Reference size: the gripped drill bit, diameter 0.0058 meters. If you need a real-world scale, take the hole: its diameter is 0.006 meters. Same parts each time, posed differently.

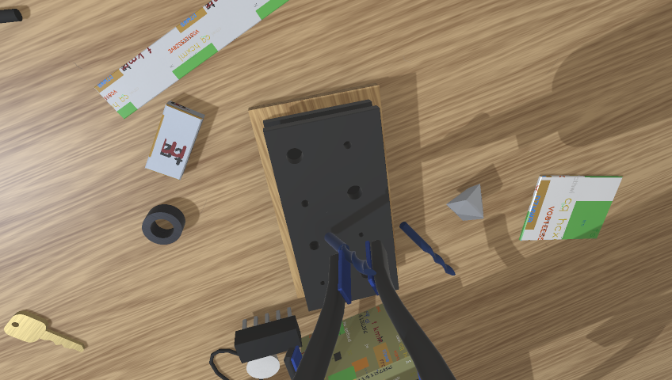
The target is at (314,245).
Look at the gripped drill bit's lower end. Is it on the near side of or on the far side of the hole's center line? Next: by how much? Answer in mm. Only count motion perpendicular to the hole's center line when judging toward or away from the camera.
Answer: Near side, 5 mm

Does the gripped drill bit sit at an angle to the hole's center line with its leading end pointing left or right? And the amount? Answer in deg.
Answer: Left, 10 degrees

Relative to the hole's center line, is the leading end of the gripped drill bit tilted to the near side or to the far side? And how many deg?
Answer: Far side, 17 degrees

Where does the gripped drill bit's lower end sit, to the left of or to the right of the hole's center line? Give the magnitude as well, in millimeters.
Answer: Right, 9 mm
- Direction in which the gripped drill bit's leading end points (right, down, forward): [-0.28, -0.10, 0.96]

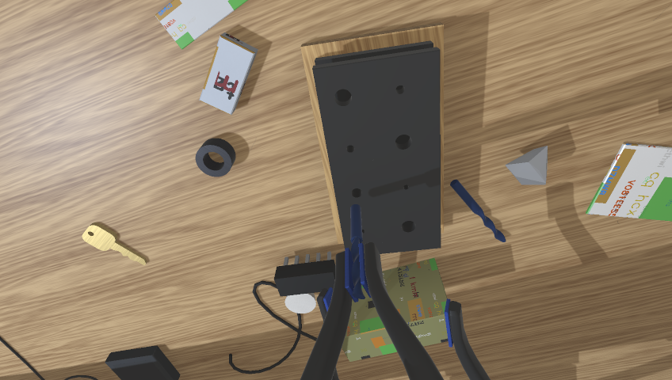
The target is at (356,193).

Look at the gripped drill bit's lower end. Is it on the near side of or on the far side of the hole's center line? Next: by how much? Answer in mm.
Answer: Far side, 3 mm

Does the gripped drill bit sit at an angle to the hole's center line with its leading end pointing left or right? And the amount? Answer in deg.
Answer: 0 degrees

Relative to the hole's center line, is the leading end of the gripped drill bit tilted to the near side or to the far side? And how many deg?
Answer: 0 degrees

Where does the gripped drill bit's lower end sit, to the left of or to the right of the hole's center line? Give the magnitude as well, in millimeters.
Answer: Left, 1 mm
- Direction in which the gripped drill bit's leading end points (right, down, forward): [0.02, -0.53, 0.85]

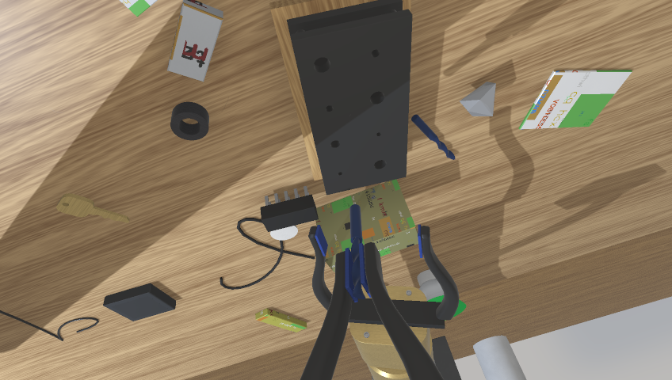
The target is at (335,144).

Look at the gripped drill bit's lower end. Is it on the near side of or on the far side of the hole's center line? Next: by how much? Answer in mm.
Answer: Far side, 4 mm

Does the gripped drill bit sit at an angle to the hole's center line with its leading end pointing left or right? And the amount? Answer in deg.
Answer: Right, 8 degrees

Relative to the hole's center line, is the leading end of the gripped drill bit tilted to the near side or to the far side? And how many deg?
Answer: Far side, 20 degrees

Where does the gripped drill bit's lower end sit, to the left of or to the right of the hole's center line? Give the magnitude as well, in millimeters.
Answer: Right, 1 mm
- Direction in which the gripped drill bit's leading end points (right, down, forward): [0.02, -0.53, 0.85]

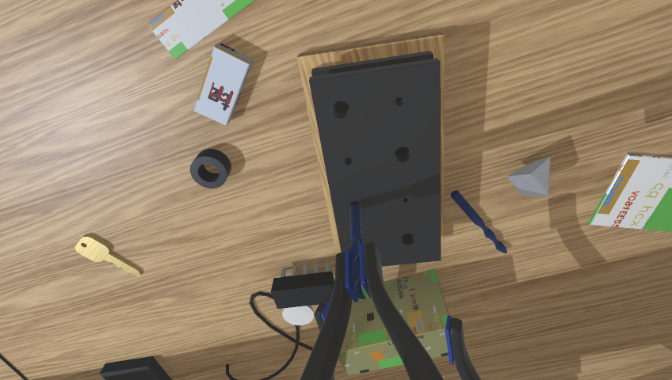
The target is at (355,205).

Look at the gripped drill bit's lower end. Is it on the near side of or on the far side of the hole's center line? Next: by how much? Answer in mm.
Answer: 0 mm

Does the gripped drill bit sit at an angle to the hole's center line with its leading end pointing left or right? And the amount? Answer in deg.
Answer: 0 degrees

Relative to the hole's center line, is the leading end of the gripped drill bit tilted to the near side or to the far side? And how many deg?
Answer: 0 degrees

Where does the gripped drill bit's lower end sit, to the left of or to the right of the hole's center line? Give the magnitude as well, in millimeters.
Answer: 0 mm
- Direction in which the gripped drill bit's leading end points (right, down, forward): [0.02, -0.53, 0.85]

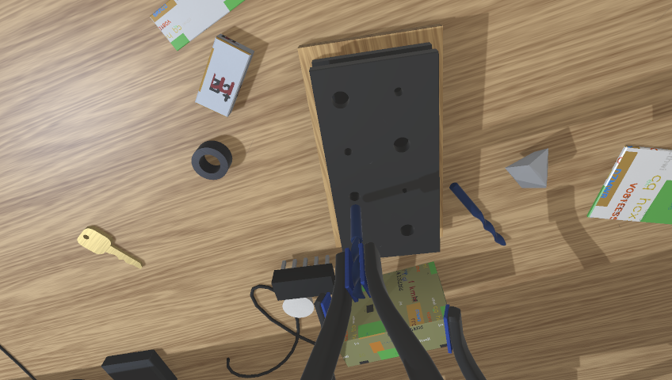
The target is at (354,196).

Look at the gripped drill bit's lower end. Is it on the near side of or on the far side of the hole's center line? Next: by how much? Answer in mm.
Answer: Far side, 3 mm

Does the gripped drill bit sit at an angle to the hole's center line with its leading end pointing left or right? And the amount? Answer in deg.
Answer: 0 degrees

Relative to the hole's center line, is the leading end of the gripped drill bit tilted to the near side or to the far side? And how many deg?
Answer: 0 degrees

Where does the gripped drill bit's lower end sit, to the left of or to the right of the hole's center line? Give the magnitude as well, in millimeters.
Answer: 0 mm
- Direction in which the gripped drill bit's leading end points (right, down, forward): [0.02, -0.52, 0.85]

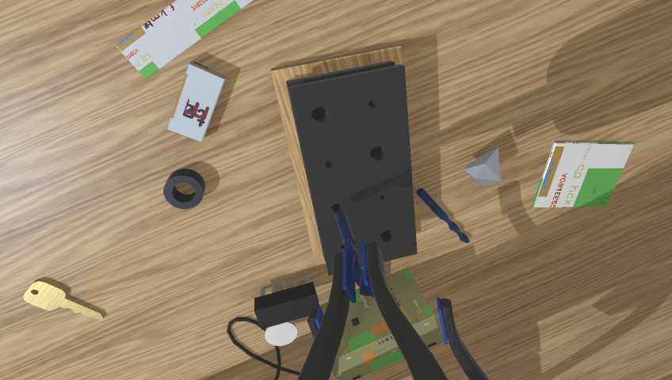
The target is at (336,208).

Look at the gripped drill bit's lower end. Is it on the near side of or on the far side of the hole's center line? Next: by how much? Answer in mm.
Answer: Near side, 2 mm

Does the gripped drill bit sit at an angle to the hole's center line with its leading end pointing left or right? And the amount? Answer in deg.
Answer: Right, 2 degrees

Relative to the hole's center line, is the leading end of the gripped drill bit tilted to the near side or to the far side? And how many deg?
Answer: 0 degrees

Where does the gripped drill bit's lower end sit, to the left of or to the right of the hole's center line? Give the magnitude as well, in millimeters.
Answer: Right, 1 mm
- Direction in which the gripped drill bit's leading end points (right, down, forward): [-0.15, -0.45, 0.88]

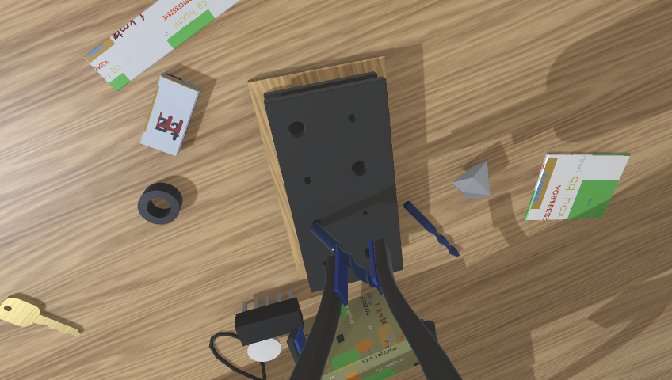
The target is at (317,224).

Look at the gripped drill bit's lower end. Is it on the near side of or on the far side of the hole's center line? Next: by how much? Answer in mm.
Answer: 0 mm

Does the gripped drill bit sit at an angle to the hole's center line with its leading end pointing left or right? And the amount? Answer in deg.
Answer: Left, 17 degrees

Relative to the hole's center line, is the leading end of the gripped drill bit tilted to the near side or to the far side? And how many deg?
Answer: Far side, 4 degrees

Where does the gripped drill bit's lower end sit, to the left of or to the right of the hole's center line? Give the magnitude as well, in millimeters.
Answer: Left, 2 mm
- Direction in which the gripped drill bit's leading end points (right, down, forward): [-0.44, -0.29, 0.85]

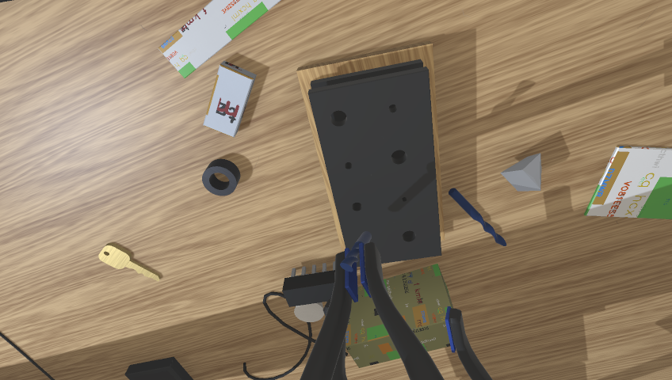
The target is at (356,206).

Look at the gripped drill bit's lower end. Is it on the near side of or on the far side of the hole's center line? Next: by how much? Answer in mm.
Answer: Far side, 8 mm

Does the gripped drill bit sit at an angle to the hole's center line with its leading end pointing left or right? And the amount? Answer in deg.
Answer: Right, 9 degrees

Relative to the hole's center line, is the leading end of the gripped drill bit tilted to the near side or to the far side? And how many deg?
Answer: Far side, 28 degrees

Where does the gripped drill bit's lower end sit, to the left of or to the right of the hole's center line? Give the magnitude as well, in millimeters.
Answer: Right, 4 mm
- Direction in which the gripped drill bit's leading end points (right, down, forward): [0.21, -0.08, 0.98]
